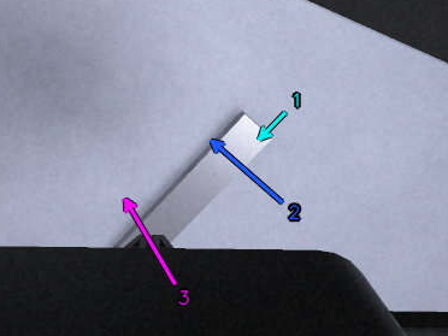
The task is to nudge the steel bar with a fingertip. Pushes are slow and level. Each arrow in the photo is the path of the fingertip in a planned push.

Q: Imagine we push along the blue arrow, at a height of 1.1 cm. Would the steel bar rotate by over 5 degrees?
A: Yes.
